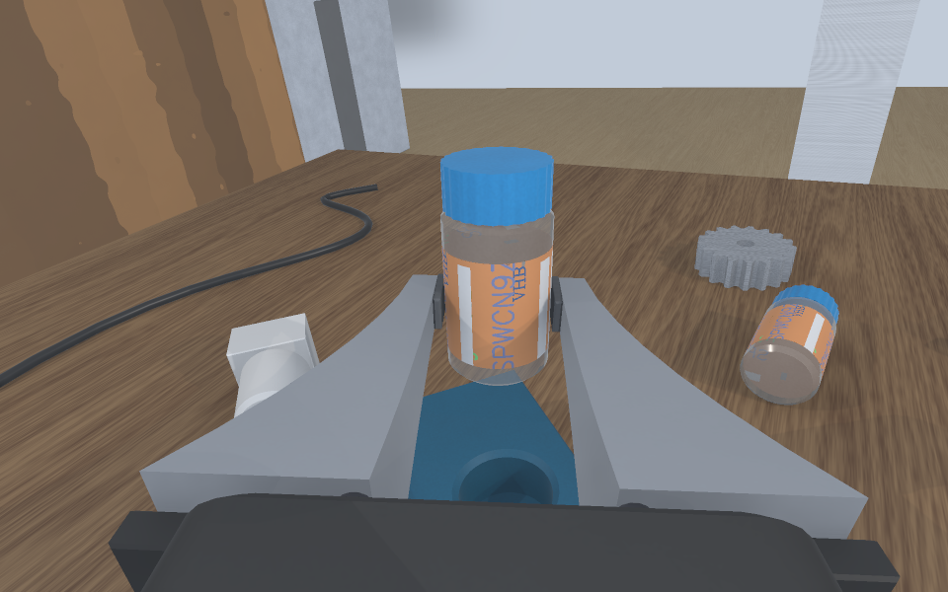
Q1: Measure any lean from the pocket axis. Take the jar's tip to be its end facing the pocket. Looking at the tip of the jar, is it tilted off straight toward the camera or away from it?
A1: Toward
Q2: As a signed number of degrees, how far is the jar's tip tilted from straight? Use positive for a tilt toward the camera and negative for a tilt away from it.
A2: +2.1°
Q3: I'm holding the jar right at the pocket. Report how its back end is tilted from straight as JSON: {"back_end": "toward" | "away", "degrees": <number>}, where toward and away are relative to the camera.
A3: {"back_end": "away", "degrees": 2.1}
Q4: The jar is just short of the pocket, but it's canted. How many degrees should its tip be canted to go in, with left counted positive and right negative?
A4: -3.8°
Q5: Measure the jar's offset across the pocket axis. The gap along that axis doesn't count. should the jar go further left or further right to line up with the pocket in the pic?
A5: further left
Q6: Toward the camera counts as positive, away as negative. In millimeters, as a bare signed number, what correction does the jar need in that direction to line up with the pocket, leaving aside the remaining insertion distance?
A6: 7.8
